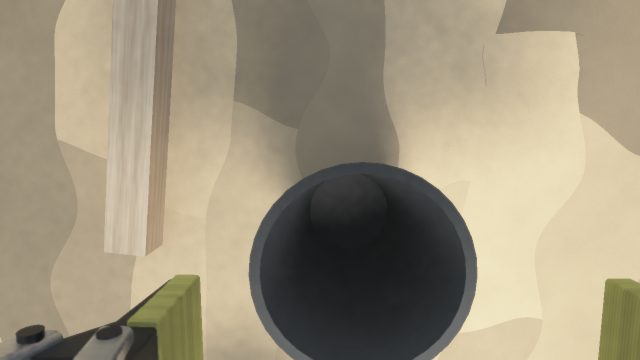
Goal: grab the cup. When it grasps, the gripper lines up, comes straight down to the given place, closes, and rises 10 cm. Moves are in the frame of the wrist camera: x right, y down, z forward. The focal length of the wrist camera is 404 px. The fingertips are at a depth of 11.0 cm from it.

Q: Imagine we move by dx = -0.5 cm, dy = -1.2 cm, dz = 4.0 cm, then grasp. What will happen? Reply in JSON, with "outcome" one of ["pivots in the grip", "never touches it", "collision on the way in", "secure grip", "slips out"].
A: {"outcome": "secure grip"}
